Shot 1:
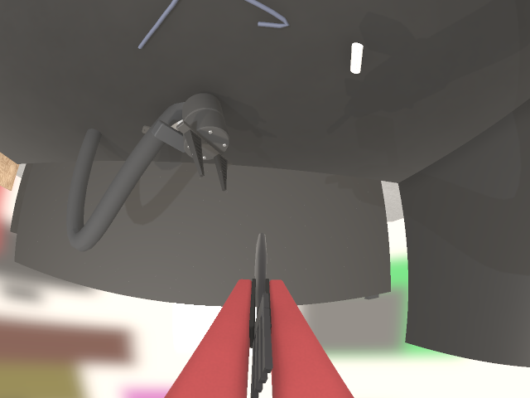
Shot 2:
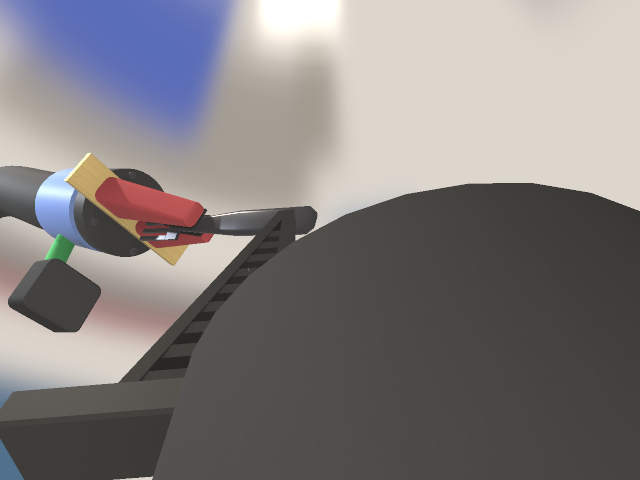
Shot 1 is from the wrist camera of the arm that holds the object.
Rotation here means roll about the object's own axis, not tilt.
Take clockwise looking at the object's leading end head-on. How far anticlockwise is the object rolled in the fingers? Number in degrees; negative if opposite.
12

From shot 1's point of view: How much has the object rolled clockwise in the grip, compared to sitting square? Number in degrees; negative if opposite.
12

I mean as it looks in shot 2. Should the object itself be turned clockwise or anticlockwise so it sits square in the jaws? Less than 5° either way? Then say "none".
Clockwise

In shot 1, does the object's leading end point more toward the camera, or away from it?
Away

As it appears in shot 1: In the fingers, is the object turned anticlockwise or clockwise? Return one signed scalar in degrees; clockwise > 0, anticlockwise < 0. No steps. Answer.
12
